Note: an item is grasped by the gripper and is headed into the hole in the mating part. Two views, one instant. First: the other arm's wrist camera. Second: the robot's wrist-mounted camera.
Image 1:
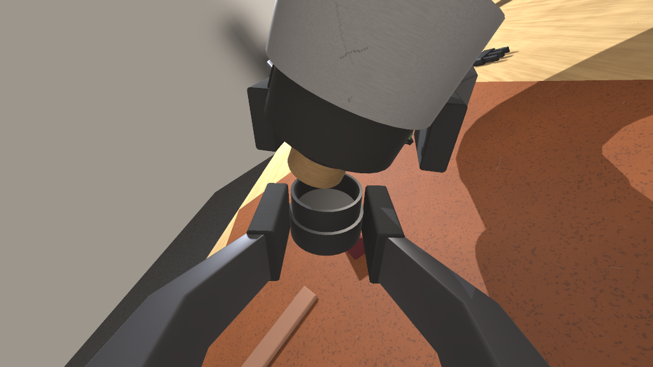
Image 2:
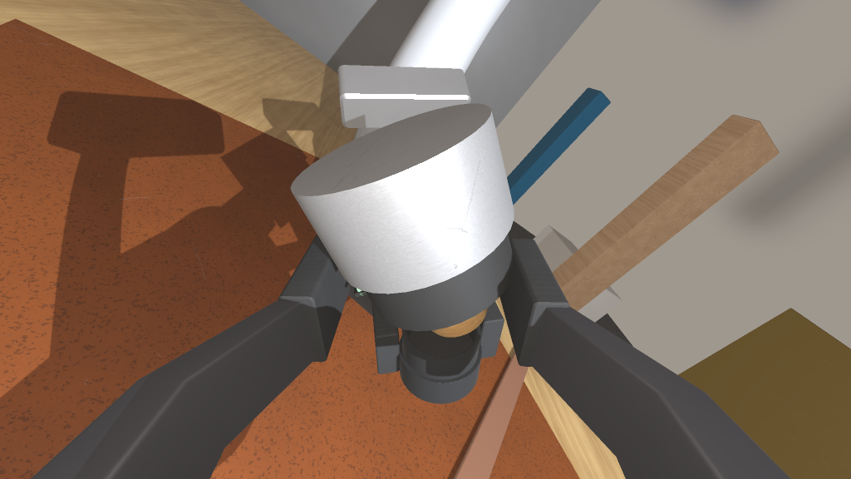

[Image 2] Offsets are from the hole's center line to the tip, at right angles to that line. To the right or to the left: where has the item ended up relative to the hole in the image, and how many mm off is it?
To the right, 5.6 mm

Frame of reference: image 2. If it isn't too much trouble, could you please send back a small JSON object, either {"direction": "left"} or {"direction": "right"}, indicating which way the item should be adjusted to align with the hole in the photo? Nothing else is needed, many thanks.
{"direction": "left"}

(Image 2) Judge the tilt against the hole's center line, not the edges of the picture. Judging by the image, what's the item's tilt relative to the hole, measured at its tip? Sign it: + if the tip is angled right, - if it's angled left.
20°

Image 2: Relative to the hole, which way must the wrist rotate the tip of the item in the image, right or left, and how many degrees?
Left, 20 degrees

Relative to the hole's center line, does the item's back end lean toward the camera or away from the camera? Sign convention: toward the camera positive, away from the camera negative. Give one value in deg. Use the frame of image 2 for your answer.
3

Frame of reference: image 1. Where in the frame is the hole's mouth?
(326, 188)

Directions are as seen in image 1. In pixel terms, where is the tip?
(314, 169)

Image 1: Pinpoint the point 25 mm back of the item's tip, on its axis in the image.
(337, 117)

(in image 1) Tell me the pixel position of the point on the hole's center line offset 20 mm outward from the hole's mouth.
(327, 146)

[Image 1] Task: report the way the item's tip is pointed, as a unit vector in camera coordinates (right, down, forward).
[-0.36, 0.73, 0.58]

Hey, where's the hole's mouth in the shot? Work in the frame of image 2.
(441, 327)

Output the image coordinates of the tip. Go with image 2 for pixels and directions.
(456, 312)

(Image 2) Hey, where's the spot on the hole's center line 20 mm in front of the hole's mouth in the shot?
(443, 288)

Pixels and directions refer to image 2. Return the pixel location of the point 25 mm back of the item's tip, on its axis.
(436, 262)

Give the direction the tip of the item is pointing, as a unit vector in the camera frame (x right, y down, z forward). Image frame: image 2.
[0.33, 0.81, 0.49]

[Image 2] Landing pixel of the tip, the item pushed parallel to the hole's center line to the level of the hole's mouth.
(455, 328)

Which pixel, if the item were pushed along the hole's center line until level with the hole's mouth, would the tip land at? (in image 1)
(314, 185)

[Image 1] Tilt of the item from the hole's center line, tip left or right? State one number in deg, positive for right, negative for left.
-20
